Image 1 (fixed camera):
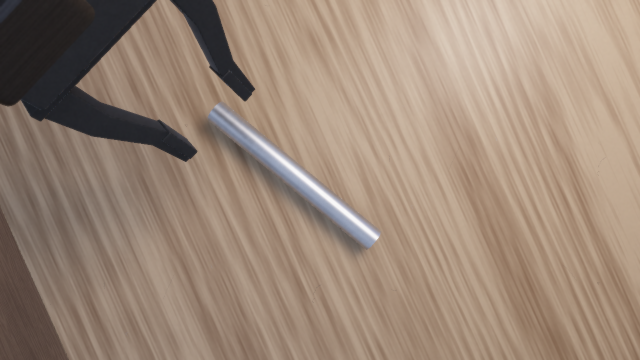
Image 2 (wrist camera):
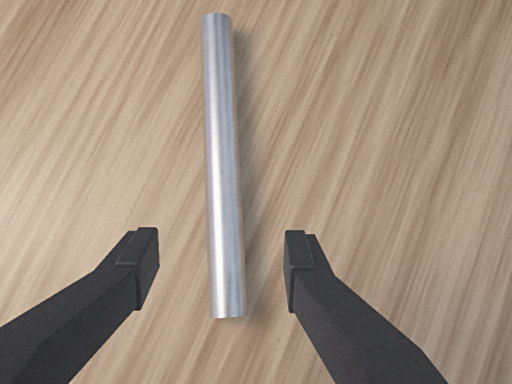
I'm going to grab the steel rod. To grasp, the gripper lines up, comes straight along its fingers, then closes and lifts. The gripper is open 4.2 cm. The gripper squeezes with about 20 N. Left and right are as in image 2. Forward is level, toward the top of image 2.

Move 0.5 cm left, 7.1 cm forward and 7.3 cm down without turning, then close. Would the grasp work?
No

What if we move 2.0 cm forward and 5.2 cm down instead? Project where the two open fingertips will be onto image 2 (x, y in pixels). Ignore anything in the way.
(183, 215) and (275, 217)

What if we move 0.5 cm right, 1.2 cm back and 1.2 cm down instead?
(179, 285) and (296, 288)

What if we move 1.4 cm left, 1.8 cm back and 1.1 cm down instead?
(123, 300) and (243, 303)

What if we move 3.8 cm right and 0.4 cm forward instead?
(271, 237) and (395, 239)

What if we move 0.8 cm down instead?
(163, 250) and (282, 252)

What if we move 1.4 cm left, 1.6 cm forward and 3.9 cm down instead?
(146, 218) and (244, 220)

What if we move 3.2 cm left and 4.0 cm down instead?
(101, 256) and (200, 258)

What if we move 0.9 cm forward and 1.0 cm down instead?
(165, 226) and (281, 228)
